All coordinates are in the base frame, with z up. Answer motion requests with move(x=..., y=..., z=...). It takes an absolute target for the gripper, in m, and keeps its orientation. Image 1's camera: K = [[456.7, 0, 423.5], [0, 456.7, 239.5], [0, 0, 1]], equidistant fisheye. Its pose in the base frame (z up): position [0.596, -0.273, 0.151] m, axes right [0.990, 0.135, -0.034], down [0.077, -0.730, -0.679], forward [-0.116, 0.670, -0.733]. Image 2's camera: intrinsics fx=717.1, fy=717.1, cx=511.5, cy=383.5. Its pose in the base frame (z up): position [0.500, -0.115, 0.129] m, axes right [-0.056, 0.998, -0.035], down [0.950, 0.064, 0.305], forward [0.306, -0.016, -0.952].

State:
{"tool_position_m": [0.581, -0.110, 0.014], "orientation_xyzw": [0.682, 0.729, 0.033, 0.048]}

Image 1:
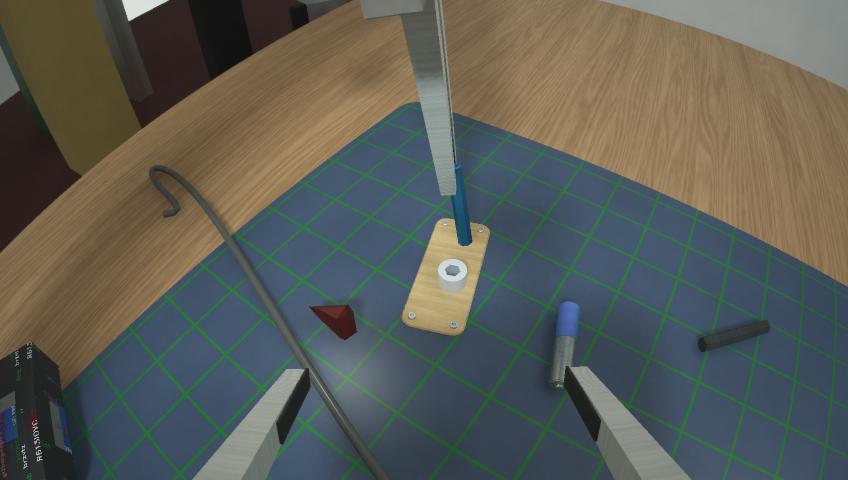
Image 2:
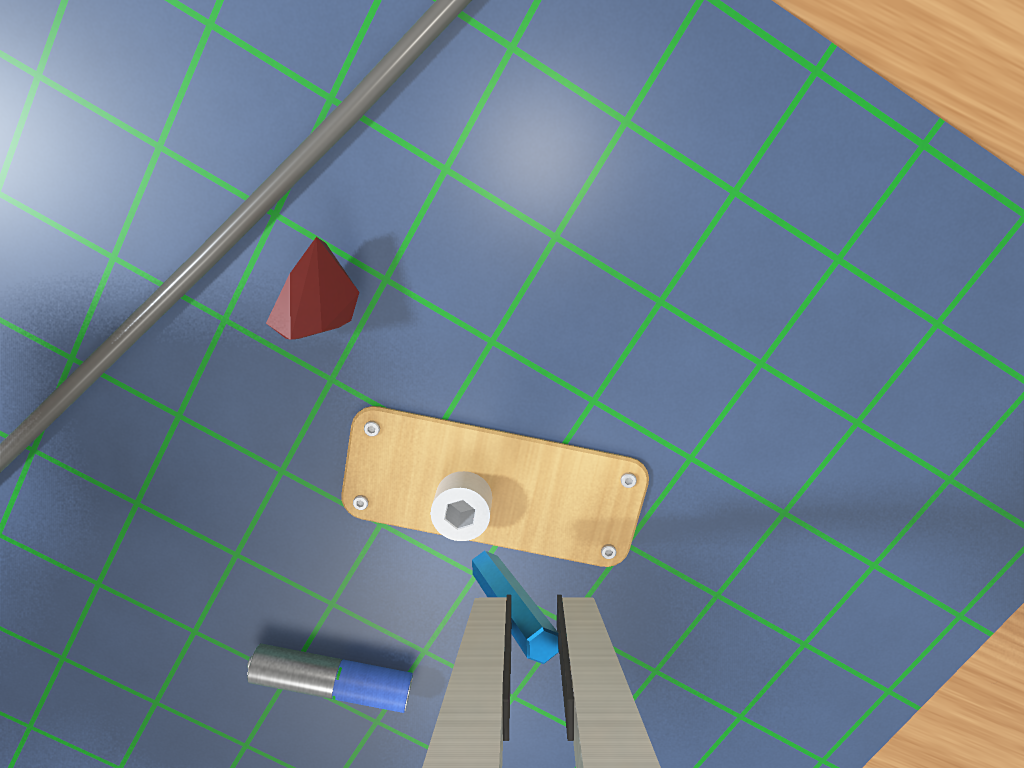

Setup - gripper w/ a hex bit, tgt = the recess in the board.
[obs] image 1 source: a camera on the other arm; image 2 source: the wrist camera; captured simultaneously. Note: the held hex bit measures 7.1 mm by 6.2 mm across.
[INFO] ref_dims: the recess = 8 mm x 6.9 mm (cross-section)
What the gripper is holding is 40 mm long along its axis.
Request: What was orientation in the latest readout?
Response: [0.682, 0.729, 0.033, 0.048]
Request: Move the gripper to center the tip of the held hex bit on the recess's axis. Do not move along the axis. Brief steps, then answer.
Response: Now at [0.581, -0.110, 0.014]
Move by [-0.006, -0.007, 0.000]
x: 0.581 - 0.006 = 0.575
y: -0.110 - 0.007 = -0.117
z: 0.014 + 0.000 = 0.014
So: move(x=0.575, y=-0.117, z=0.014)
